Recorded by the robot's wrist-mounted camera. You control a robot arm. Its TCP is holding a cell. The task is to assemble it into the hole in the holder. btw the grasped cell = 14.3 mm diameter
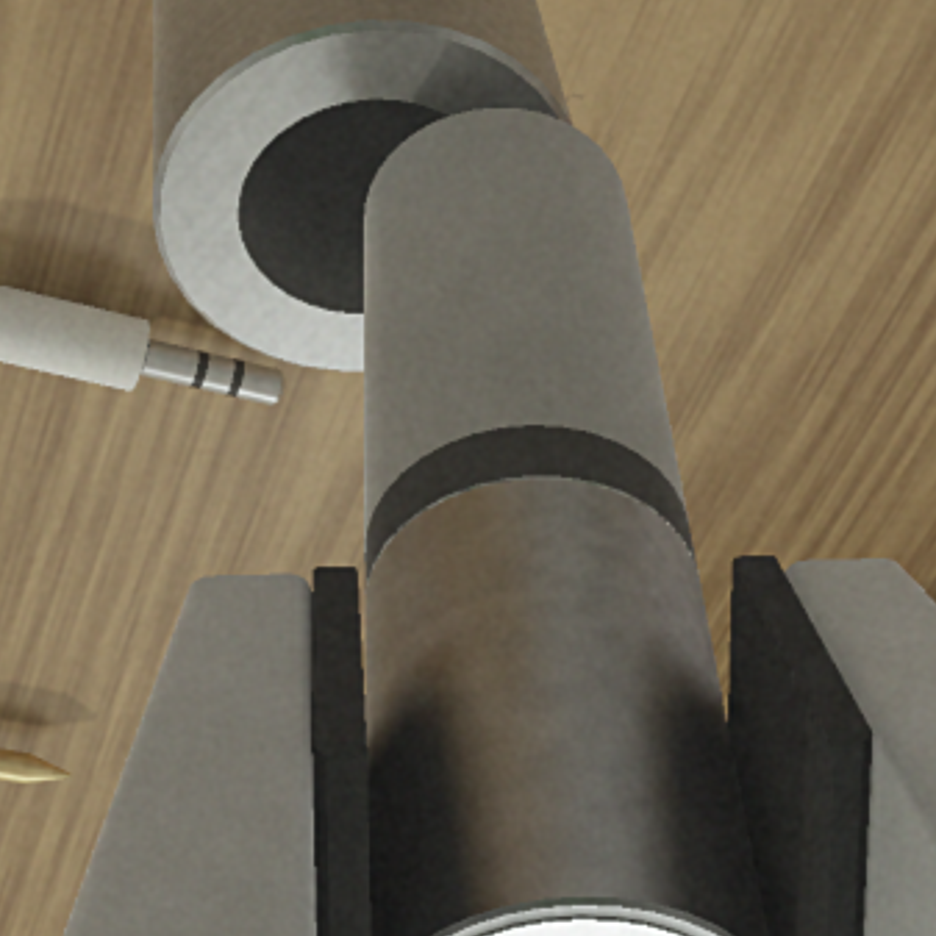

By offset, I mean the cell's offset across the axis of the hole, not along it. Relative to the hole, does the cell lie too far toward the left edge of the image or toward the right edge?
It lies too far toward the right edge.
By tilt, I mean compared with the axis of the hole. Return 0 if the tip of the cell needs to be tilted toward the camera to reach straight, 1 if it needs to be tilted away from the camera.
0
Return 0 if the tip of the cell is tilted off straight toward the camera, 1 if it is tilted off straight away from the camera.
1
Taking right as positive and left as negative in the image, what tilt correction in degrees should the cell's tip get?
-4°
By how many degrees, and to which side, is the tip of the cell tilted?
4° to the right
